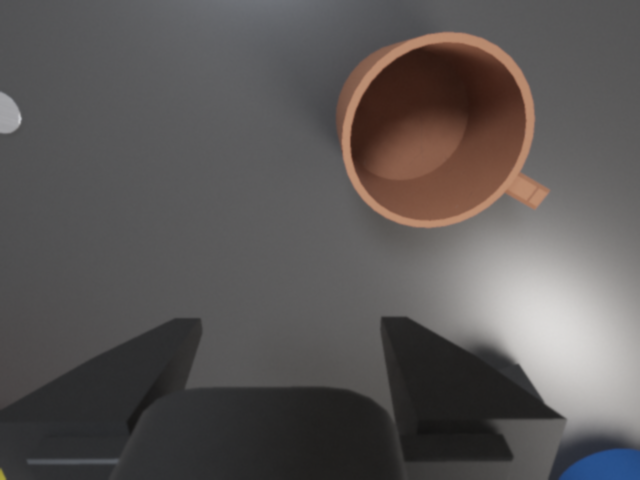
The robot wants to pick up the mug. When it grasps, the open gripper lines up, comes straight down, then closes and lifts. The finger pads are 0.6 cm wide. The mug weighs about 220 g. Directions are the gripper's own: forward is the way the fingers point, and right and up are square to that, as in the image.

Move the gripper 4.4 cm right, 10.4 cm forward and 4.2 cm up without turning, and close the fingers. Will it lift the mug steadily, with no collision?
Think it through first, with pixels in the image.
Open fingertips: (330, 136) and (441, 135)
Their height above the table: 5.1 cm
Way in: clear.
The fingers overlap it by 2.8 cm from their tips.
Width at the pads: 0.4 cm
Once gripped, the pads press on it head-on.
Weight: about 220 g
Center of mass: (423, 129), 4.6 cm horizontally from the middle of where it's gripped
The pads can hold that.
Answer: Yes.

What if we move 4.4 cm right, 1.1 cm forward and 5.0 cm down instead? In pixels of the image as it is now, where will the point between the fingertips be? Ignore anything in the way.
(410, 411)

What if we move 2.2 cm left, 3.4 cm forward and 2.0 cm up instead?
(236, 226)

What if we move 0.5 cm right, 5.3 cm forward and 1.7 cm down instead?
(312, 285)

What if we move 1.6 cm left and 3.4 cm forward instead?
(257, 273)

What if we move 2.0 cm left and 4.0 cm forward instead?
(248, 266)

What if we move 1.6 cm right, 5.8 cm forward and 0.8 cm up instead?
(335, 231)

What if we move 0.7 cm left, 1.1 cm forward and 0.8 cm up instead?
(270, 285)

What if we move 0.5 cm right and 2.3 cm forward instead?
(307, 287)
